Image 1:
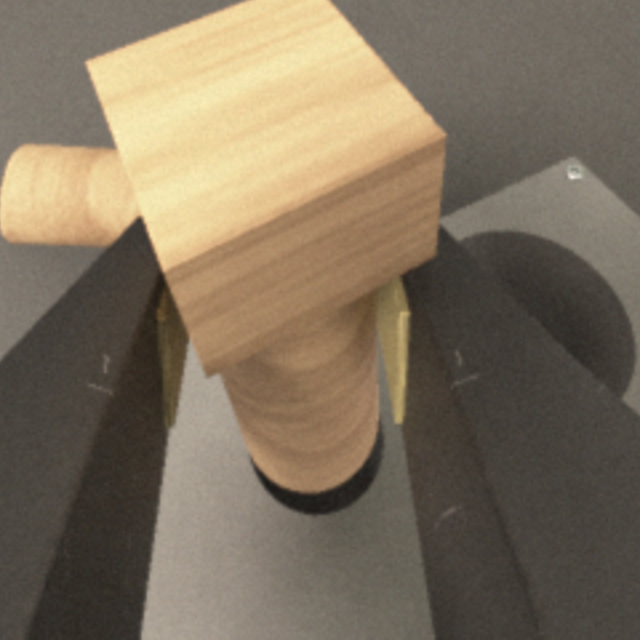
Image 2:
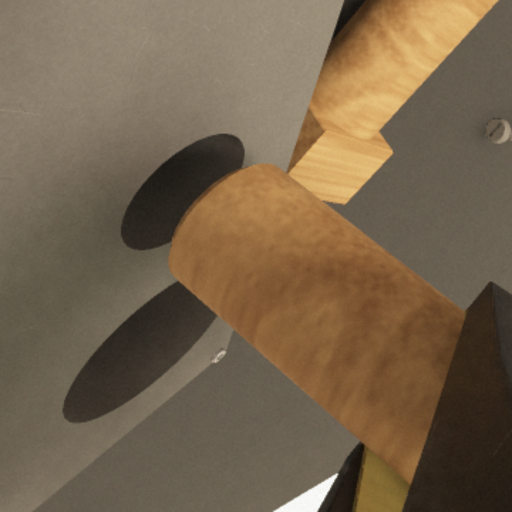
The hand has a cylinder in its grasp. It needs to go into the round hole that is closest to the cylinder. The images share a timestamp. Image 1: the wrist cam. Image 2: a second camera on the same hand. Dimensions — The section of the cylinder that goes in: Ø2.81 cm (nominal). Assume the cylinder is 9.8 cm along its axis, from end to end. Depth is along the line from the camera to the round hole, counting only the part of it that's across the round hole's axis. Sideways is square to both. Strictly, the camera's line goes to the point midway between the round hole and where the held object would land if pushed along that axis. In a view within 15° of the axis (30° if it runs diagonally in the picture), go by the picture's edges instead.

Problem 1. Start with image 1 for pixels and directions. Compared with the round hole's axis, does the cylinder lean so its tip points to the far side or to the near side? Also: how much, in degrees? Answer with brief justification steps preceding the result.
Tip at (310, 414)
50 mm back along its center line: (288, 297)
If it were straight, that would be at (304, 277)
The difference has a component of 18.5 px to the near side
At about 5.73 px/mm, that's 18.5 / 5.73 = 3.2 mm
Its tail end leans asin(3.2 / 50) = 4° that way, so its tip points to the far side
=> far side, 4 degrees
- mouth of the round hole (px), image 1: (315, 434)
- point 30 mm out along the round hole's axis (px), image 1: (313, 366)
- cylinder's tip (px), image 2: (224, 216)
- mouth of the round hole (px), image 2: (187, 192)
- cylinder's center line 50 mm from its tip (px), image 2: (421, 379)
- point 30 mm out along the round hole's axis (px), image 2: (299, 287)
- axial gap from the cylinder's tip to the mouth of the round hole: 9.2 mm
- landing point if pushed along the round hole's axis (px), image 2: (191, 188)
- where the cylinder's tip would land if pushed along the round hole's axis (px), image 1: (310, 433)
